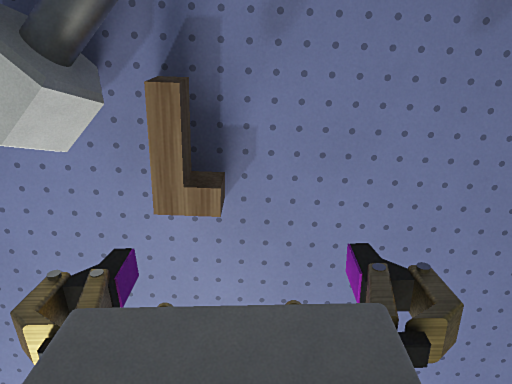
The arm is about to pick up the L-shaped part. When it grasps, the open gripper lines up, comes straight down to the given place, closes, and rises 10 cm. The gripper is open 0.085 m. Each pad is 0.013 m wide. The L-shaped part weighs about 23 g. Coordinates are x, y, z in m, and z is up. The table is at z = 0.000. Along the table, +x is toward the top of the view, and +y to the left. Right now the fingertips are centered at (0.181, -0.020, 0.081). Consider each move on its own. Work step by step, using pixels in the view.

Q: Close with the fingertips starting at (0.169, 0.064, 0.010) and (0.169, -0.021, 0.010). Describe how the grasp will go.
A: Open fingertips: (104, 211) and (248, 212)
Their height above the table: 0.010 m
Way in: clear.
The fingers overlap it by 0.016 m from their tips.
They only catch its edge, so the first finger pushes it aside.
Answer: A finger catches its edge, and pushes it aside.

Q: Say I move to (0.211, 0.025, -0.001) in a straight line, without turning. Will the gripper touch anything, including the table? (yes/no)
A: Path of the gripper's tip: (241, 259) to (167, 137)
Height above the table: 0.081 m to -0.001 m
After 0.076 m, a finger hits the dumbbell at (67, 151).
Answer: yes
